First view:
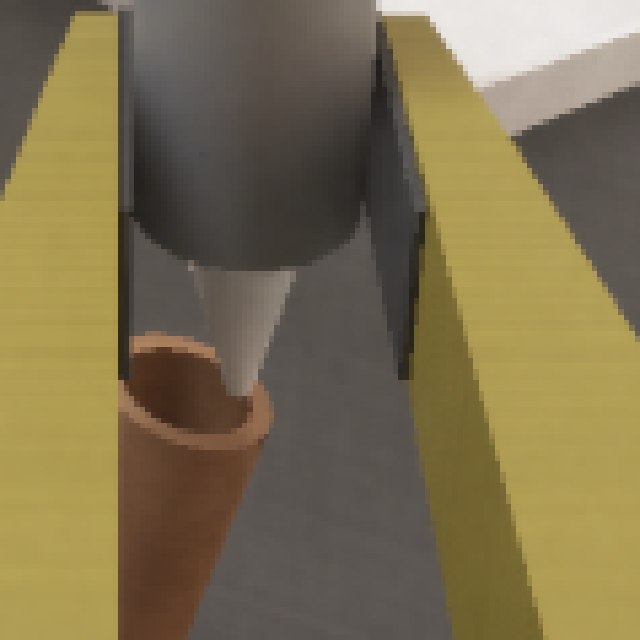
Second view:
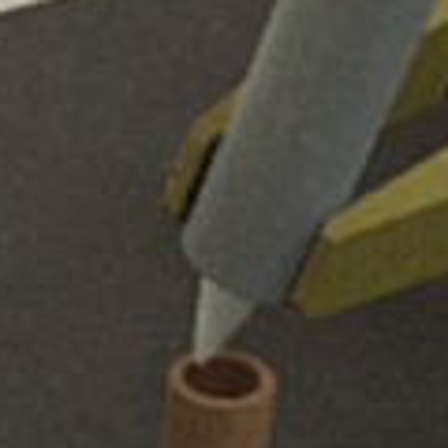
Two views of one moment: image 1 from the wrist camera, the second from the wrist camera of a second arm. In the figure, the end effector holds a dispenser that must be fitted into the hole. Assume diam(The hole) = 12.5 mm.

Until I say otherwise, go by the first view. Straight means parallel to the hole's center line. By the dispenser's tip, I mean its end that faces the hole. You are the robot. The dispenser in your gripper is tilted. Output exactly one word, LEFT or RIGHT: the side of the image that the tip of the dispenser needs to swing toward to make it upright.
LEFT
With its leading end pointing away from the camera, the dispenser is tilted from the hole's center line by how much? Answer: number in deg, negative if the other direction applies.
+8
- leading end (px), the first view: [238, 388]
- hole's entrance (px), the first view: [187, 390]
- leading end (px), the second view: [200, 358]
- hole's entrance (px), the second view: [222, 377]
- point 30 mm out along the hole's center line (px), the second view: [239, 206]
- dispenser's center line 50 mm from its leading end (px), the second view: [316, 95]
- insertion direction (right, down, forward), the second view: [-0.02, 0.92, 0.39]
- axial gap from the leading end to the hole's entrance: 1.5 mm
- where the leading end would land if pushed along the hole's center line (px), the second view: [199, 366]
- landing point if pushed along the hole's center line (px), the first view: [233, 401]
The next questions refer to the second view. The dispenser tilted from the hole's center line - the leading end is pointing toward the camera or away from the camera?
away
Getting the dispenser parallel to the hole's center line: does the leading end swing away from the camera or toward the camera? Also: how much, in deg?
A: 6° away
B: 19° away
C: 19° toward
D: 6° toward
D
